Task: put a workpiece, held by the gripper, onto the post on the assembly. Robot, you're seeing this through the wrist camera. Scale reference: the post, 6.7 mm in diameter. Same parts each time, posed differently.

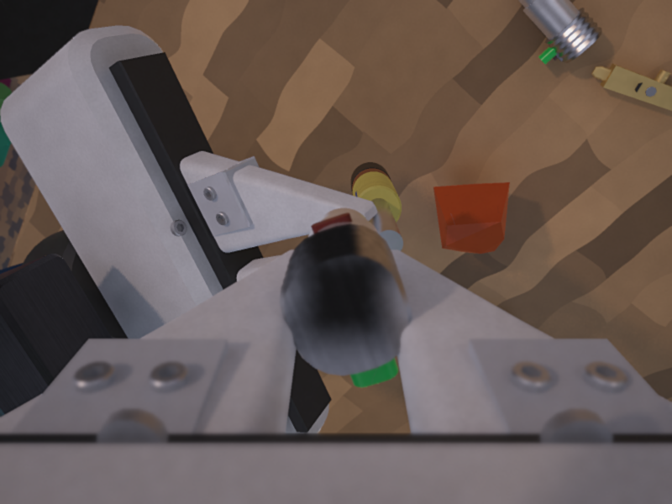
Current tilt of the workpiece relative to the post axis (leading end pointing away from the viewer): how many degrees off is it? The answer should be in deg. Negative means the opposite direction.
2
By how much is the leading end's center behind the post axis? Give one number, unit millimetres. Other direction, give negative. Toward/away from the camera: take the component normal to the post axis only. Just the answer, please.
-5
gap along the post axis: 4 mm

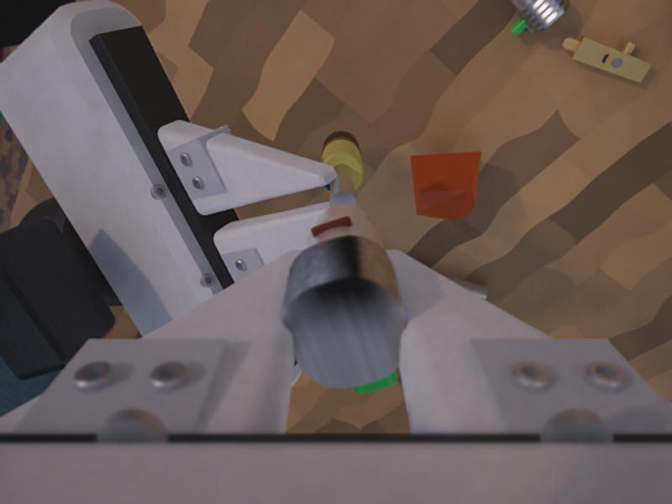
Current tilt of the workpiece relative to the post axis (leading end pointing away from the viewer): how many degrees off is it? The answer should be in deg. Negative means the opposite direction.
0
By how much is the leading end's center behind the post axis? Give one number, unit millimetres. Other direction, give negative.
0
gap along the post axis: 19 mm

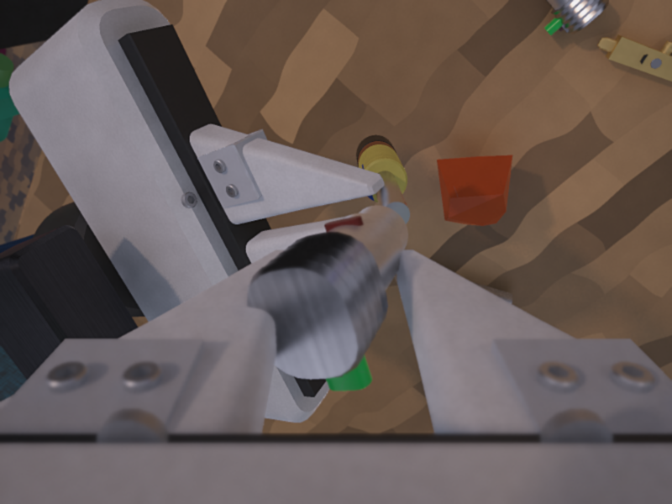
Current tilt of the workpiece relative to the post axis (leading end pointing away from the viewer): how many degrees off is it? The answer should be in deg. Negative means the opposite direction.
7
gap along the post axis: 11 mm

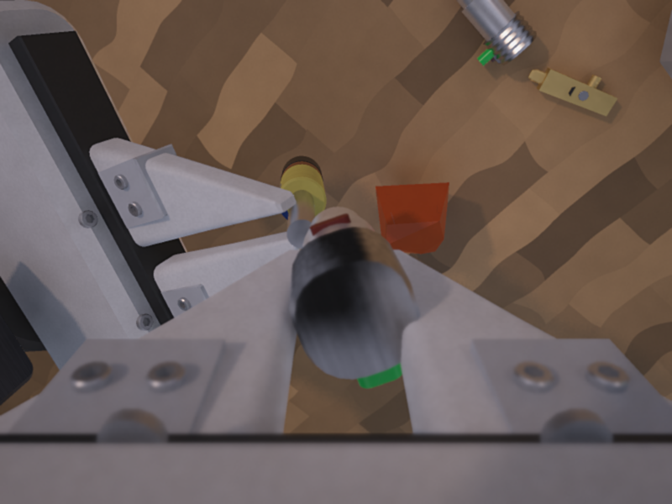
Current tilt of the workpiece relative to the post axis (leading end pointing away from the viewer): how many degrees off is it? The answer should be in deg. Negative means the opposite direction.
0
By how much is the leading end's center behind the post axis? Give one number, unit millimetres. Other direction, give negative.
1
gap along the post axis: 1 mm
